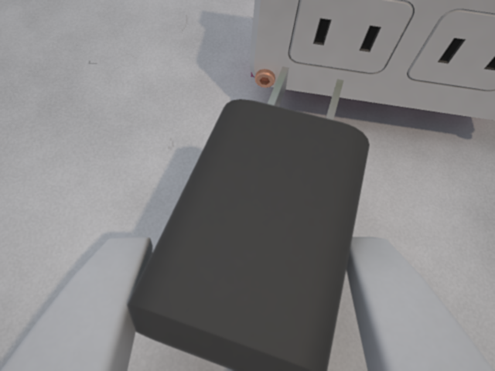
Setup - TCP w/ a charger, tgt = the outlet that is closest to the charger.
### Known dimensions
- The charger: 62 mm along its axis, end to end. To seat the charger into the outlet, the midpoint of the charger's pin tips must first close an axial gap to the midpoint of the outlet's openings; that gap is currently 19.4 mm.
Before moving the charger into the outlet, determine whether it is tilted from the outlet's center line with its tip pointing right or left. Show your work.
Tip at [310, 82]
50 mm back along its center line: [242, 287]
If it were straight, that would be at [297, 301]
The difference has a component of 54.2 px left
At about 6.05 px/mm, that's 54.2 / 6.05 = 9.0 mm
Its rear end leans asin(9.0 / 50) = 10° that way, so its tip points right
Answer: Right

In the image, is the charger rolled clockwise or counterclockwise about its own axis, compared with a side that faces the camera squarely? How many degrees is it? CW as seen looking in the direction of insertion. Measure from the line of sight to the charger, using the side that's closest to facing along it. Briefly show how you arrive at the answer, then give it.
Across its tip, its midline runs from [281, 75] to [340, 89]
Square to the camera, that would run from [282, 73] to [340, 91]
So it's rolled about 5° counterclockwise
Answer: 5° counterclockwise

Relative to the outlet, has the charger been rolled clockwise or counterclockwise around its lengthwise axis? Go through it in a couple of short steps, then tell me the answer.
Across its tip, its midline runs from [281, 75] to [340, 89]
Matched to the outlet, that would run from [281, 74] to [340, 91]
So it's rolled about 4° counterclockwise
Answer: Counterclockwise

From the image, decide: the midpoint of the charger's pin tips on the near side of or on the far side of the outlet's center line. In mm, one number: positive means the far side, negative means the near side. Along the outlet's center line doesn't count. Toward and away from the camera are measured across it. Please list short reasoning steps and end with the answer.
Tip at [310, 82], outlet at [345, 35]
Gap along the axis ≈ 19.4 mm
Pushed straight in, it lands at [314, 29]
Its miss has a component of 8.2 px to the near side
Scale that way ≈ 3.36 px/mm
Offset = 8.2 / 3.36 = 2.4 mm
Answer: -2.4

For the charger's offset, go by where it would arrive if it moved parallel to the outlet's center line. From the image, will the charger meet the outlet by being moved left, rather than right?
No

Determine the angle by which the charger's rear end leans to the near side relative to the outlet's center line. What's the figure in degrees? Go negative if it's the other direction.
3
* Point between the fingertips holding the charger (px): [247, 242]
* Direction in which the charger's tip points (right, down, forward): [0.31, -0.82, 0.48]
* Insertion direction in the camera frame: [0.13, -0.86, 0.49]
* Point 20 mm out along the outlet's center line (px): [346, 91]
